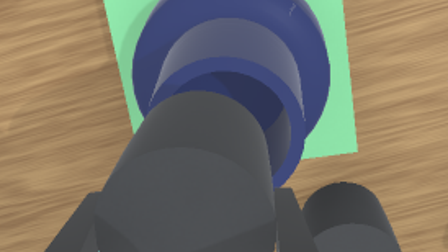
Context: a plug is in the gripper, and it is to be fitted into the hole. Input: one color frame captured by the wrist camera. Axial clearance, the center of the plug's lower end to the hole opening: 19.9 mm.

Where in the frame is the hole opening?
(225, 134)

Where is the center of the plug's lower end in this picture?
(201, 153)

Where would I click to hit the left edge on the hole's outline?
(159, 125)

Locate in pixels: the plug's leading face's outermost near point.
(209, 91)

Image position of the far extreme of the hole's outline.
(216, 193)

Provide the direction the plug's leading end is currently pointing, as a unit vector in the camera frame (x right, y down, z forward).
[0.03, -0.47, 0.88]

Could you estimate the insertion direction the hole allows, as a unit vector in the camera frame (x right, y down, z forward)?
[0.01, -0.45, 0.89]

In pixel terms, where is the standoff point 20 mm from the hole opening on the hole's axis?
(221, 171)

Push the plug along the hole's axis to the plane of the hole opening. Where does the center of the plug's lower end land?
(207, 118)

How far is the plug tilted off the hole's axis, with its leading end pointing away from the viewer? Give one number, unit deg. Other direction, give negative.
-1.2

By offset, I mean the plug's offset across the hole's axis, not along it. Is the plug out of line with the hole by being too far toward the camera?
Yes

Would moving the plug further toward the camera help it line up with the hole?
No
